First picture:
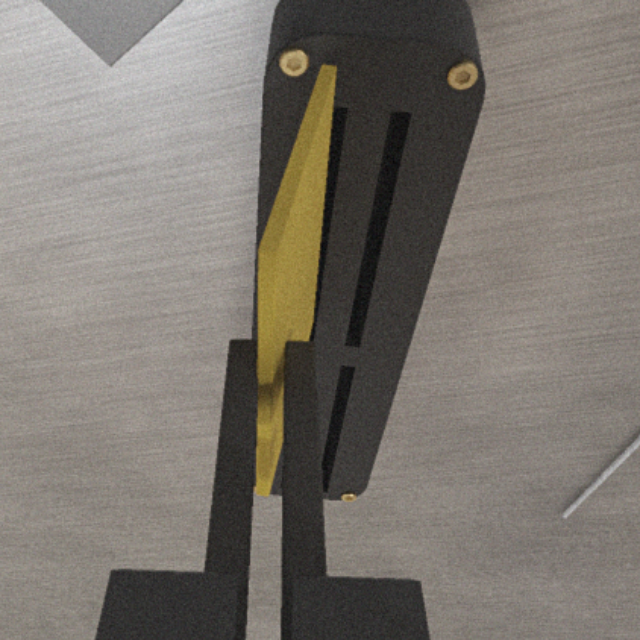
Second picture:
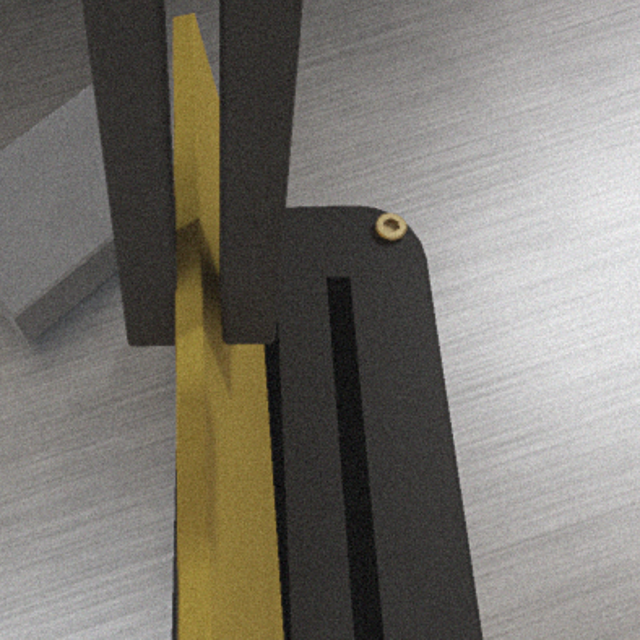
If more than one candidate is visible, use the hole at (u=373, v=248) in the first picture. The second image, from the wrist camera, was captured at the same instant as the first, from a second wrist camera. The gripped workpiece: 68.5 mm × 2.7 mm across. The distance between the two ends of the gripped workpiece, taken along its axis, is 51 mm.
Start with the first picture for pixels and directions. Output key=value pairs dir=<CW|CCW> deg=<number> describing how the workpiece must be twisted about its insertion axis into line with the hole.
dir=CW deg=1.8

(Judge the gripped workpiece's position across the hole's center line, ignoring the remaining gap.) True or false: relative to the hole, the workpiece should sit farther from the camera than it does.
True

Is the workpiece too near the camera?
Yes

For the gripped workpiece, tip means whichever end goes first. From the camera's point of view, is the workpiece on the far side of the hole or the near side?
The near side

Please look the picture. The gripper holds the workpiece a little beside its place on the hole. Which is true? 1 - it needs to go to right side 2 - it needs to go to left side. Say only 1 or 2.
1

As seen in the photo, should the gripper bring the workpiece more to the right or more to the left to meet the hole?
It should bring it more to the right.

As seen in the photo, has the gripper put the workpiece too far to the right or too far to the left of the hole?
It has put it too far to the left.

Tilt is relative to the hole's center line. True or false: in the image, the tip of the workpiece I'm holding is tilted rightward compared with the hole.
True
